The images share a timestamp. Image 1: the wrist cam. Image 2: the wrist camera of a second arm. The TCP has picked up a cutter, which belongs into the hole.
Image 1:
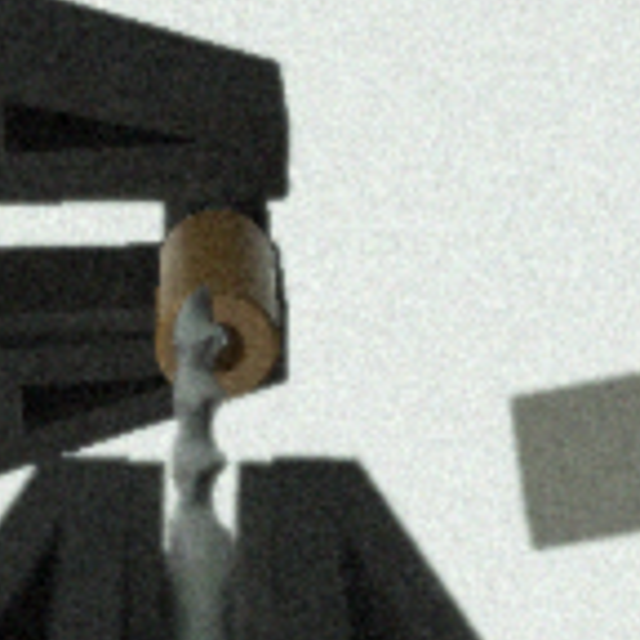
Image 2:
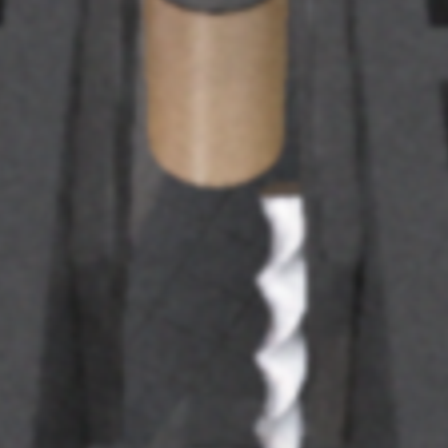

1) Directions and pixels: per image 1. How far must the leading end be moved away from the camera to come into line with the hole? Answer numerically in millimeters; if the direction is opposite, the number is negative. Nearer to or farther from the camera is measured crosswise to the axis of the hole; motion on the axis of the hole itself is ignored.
5

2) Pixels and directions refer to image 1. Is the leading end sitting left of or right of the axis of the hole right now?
Left

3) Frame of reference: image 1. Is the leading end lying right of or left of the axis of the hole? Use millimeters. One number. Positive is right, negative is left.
-1
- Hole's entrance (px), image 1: [218, 348]
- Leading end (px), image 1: [201, 308]
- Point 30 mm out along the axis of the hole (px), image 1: [221, 568]
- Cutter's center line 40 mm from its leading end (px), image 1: [200, 628]
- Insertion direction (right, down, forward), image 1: [-0.01, -0.52, 0.85]
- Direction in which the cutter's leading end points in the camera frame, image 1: [-0.01, -0.52, 0.85]
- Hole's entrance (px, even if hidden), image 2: [216, 138]
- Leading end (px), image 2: [286, 191]
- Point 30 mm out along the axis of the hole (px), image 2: [216, 413]
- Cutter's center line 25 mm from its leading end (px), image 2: [278, 416]
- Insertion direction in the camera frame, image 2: [0.00, -0.78, -0.63]
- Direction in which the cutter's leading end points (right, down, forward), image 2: [0.00, -0.78, -0.63]
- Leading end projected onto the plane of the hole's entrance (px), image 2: [287, 151]
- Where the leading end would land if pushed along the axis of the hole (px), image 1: [201, 286]
